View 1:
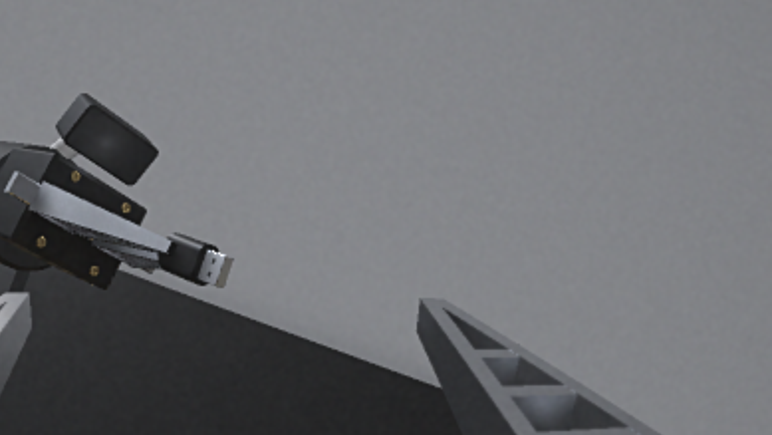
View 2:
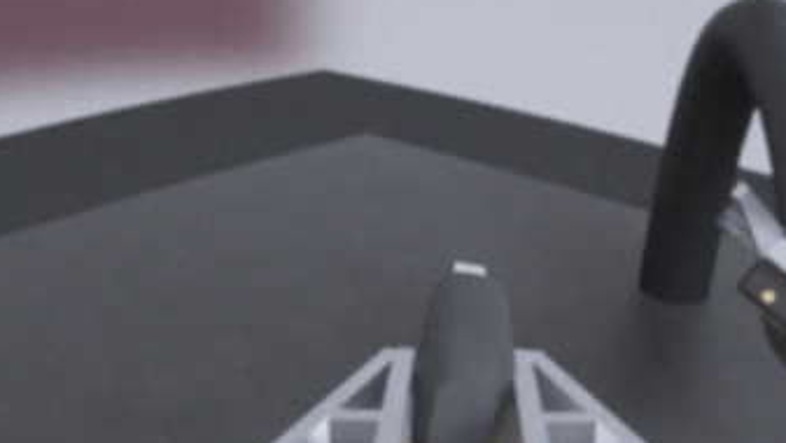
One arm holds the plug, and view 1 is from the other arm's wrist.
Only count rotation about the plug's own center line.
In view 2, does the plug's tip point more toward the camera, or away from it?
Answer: Away
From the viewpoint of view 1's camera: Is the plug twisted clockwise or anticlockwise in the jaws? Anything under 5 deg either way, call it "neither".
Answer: Anticlockwise
